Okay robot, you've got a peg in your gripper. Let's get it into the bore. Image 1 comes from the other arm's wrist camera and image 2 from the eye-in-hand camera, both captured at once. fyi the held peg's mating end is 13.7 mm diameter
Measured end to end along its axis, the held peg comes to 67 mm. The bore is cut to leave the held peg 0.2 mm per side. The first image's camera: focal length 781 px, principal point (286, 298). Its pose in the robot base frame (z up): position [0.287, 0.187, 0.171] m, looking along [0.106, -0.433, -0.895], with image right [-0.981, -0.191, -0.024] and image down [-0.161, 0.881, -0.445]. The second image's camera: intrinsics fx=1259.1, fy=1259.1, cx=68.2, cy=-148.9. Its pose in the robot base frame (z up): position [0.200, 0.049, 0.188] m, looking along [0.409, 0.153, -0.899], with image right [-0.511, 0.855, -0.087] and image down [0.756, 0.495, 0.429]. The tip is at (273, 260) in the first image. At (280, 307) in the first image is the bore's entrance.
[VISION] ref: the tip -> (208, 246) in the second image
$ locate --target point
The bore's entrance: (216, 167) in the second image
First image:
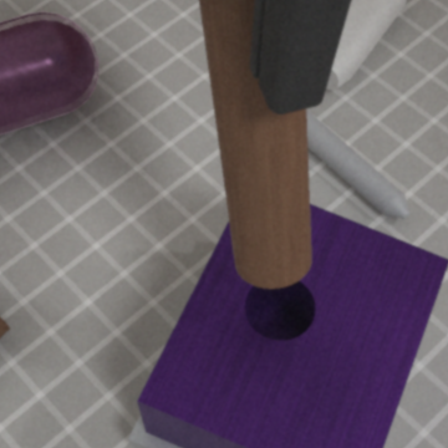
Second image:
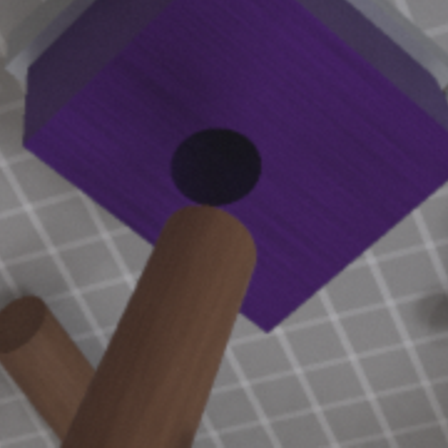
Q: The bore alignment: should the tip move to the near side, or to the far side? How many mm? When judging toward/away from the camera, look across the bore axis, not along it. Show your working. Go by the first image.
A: The first image: tip at (273, 260), bore at (280, 307)
The second image: tip at (208, 246), bore at (216, 167)
Let g be the gap along the axis, d the offset away from the first image's camera, and s the offset to the right in the first image
s ≈ -3.0 mm
In the first image it looks 7.8 mm out along the axis: 0.4 g + 0.92 d + 0.02 s = 7.8
In the second image it looks 10.4 mm out along the axis: 0.57 g - 0.55 d - 0.61 s = 10.4
Solving: g = 16.4 mm, d = 1.4 mm
Final answer: Near side, 1.4 mm

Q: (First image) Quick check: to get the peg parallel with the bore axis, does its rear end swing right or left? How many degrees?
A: Right, 11°

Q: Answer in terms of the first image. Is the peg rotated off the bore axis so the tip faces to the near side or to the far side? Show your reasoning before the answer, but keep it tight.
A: If it were straight, the peg would be seen about 27° from end-on
It's seen about 45° from end-on
Its rear end leans 45 - 27 = 18° to the far side, so its tip points to the near side
Final answer: Near side
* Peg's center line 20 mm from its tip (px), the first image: (265, 171)
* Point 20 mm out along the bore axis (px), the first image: (290, 262)
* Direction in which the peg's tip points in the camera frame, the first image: [0.05, 0.67, 0.74]
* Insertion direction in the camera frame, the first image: [-0.10, 0.40, 0.91]
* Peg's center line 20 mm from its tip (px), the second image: (169, 343)
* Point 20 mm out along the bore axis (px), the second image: (231, 251)
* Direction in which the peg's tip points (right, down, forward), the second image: [0.35, -0.34, 0.87]
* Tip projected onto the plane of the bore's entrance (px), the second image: (197, 178)
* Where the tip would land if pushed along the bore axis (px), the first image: (266, 297)

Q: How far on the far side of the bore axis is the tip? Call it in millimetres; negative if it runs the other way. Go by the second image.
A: +1.4

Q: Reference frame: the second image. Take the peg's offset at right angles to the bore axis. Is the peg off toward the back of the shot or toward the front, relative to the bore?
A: Toward the back
